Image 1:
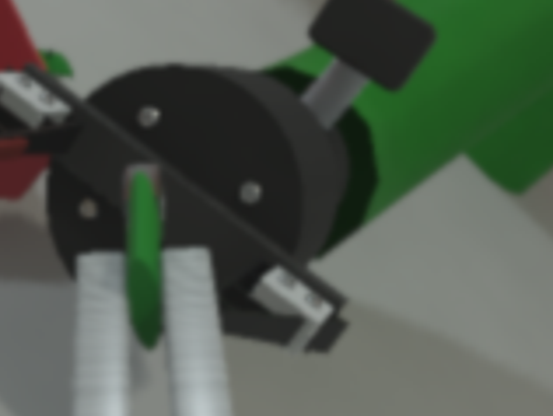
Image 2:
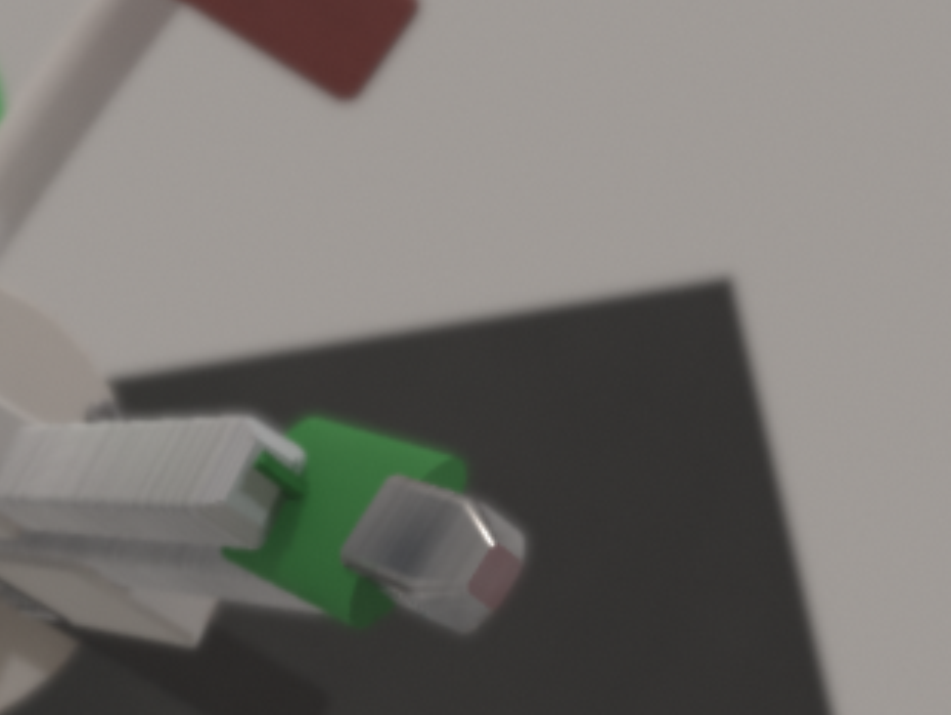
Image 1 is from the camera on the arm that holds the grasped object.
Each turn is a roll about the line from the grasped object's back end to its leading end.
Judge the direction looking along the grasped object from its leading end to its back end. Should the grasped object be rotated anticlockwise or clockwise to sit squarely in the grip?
Anticlockwise
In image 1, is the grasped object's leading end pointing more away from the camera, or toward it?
Away
